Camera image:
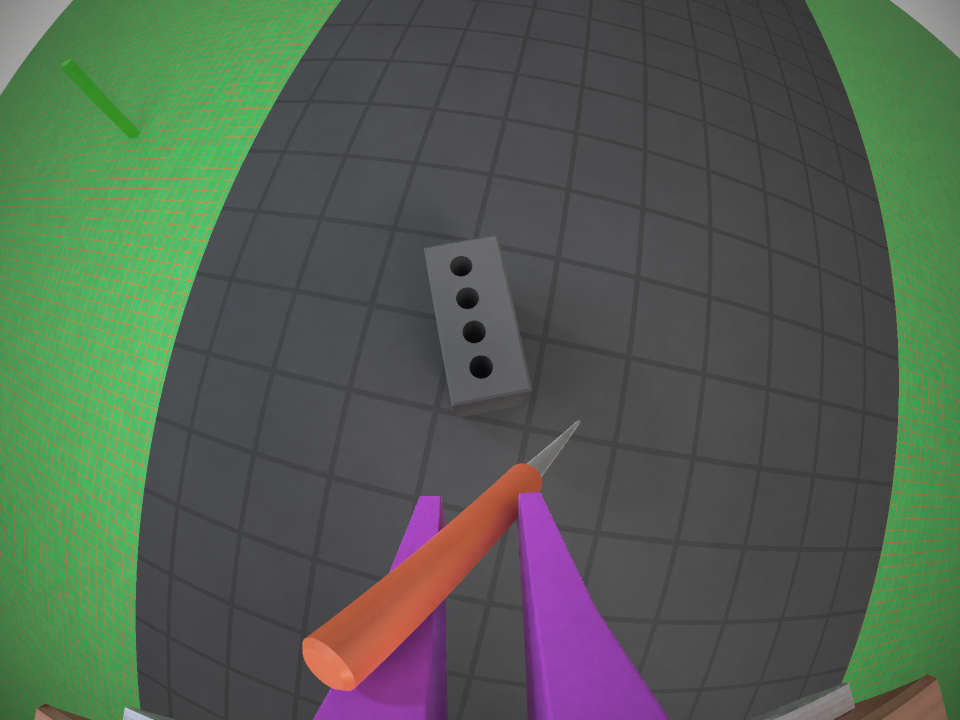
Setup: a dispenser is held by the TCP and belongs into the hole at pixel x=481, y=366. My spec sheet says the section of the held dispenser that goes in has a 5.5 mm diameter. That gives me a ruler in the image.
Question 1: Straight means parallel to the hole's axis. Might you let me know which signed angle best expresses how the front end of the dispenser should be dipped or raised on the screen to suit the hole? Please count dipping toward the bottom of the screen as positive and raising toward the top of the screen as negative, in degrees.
+17.5°
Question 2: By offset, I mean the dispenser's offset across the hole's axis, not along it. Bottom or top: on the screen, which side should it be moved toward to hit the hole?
top
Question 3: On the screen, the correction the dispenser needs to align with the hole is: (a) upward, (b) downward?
(a) upward
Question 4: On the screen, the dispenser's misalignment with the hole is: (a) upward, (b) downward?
(b) downward
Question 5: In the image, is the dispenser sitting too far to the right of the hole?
Yes
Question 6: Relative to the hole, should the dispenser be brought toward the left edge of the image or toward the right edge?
It should be brought toward the left edge.
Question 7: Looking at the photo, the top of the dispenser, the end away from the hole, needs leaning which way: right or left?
right
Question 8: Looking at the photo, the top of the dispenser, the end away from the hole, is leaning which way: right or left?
left
